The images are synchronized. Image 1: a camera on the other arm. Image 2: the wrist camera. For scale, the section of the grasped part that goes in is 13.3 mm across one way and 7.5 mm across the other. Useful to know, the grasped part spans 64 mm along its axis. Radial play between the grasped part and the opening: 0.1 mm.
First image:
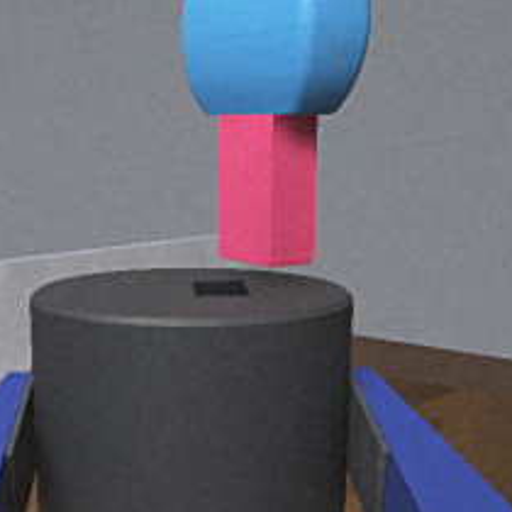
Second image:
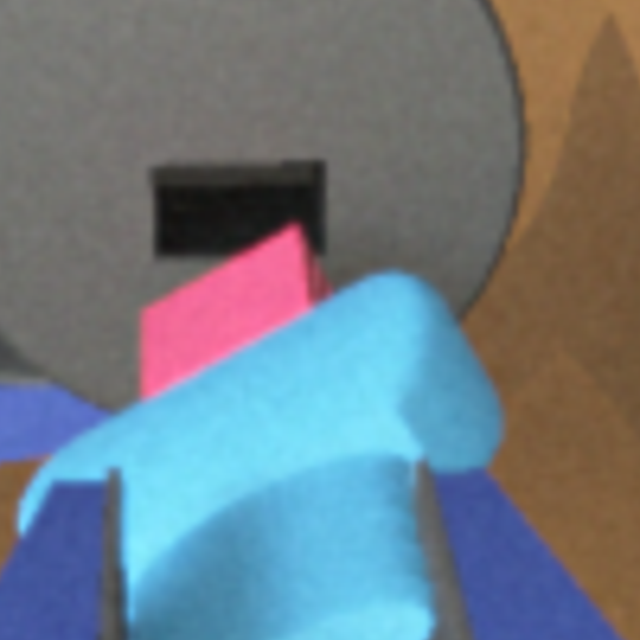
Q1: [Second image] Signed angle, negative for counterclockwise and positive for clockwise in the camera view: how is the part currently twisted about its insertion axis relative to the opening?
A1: -29°
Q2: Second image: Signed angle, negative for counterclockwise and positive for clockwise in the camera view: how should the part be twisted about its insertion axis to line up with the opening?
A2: 29°
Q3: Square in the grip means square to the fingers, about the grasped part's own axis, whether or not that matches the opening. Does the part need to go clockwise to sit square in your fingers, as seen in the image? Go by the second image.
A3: Yes
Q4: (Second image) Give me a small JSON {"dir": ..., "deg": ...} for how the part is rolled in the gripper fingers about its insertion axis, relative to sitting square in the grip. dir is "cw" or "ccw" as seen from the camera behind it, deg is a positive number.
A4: {"dir": "ccw", "deg": 29}
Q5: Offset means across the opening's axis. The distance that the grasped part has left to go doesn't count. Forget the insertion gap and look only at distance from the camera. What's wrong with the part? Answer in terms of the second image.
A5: Too far from the camera.
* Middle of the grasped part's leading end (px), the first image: (264, 260)
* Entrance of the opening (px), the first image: (220, 288)
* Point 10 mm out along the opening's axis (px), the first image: (220, 218)
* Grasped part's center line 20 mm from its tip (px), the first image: (267, 118)
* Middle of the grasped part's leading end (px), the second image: (244, 306)
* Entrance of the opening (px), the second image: (239, 210)
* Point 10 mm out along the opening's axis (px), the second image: (243, 250)
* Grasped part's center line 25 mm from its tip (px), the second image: (255, 426)
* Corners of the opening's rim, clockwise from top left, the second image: (151, 165), (326, 160), (327, 256), (154, 260)
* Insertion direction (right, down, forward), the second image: [-0.01, -0.37, 0.93]
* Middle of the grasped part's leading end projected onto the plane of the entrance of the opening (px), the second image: (242, 290)
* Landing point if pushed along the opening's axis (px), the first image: (264, 287)
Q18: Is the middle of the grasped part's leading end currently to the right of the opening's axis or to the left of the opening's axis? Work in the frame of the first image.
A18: Right
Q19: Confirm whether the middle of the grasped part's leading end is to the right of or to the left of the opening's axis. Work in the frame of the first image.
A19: Right
